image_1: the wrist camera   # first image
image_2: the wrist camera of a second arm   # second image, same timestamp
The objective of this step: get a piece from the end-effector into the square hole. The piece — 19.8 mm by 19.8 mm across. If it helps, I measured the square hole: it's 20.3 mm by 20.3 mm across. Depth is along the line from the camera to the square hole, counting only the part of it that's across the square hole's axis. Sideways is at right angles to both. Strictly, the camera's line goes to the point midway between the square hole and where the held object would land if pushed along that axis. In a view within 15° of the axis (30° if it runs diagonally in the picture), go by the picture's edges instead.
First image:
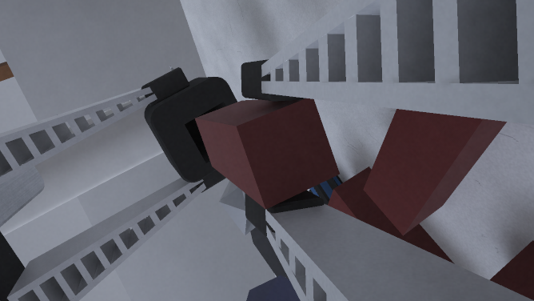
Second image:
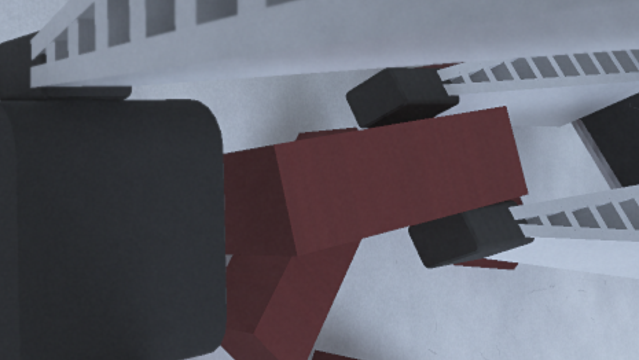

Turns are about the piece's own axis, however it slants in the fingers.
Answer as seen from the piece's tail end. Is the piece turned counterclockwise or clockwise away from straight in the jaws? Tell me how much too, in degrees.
counterclockwise, 17°

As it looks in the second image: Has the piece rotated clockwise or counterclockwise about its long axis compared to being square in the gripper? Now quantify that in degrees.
clockwise, 17°

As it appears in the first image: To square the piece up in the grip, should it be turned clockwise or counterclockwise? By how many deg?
clockwise, 17°
